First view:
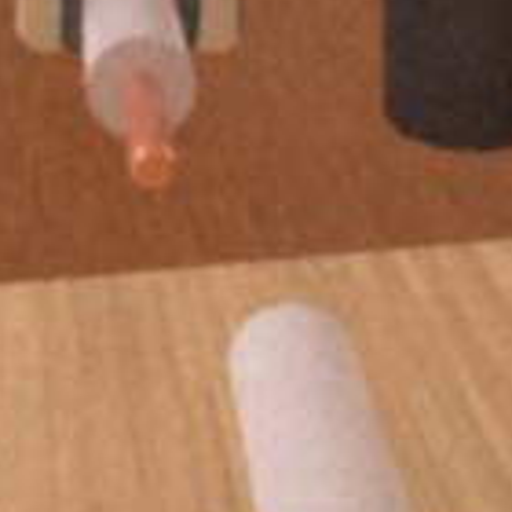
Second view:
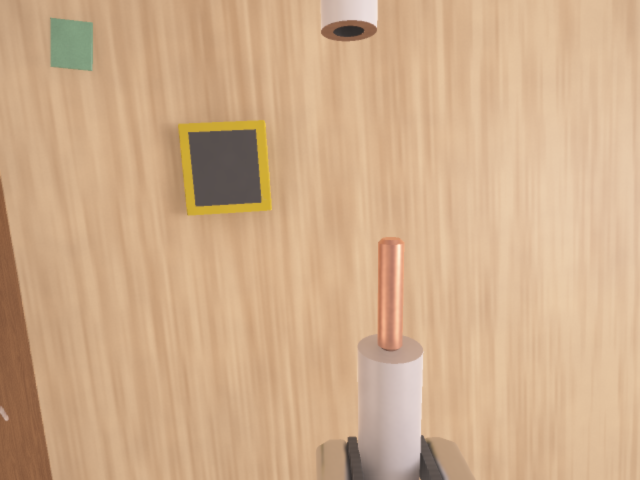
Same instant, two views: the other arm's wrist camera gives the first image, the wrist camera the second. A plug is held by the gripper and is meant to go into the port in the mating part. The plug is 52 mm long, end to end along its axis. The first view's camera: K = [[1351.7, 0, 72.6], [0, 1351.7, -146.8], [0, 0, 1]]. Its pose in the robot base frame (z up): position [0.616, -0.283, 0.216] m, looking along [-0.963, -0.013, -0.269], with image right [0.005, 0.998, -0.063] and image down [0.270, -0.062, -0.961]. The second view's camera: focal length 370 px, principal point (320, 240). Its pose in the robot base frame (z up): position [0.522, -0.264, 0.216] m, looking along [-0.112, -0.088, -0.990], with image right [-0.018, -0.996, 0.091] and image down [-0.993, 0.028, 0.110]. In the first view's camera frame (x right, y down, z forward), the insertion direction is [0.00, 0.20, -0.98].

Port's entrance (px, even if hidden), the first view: (290, 360)
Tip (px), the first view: (154, 167)
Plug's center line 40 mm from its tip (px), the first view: (128, 15)
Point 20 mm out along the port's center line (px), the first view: (249, 211)
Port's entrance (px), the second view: (348, 31)
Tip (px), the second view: (391, 238)
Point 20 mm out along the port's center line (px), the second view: (348, 178)
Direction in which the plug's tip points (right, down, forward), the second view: [-0.02, -0.98, -0.18]
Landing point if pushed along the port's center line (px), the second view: (396, 32)
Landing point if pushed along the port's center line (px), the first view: (182, 368)
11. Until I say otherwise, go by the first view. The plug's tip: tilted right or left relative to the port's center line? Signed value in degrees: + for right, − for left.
+1
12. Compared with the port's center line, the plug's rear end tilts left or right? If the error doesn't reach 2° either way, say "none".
none
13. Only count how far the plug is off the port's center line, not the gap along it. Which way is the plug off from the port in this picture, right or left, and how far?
Left, 6.7 mm
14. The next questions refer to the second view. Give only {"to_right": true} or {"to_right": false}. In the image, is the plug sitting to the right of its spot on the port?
{"to_right": true}
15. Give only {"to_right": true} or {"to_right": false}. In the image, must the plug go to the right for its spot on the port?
{"to_right": false}
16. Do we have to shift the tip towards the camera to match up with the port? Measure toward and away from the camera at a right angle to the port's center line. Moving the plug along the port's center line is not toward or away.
Yes
